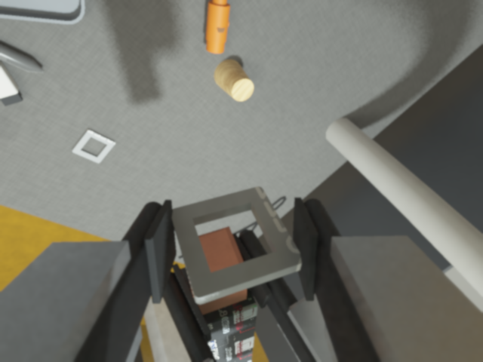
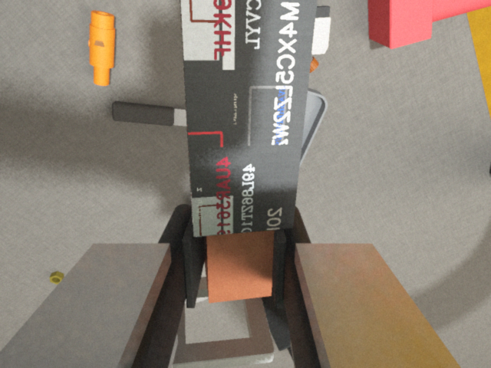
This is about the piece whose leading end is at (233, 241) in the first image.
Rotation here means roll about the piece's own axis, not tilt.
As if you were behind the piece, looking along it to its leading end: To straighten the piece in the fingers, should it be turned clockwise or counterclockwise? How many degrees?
20° clockwise
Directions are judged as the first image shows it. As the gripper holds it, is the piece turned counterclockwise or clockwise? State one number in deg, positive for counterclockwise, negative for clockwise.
20
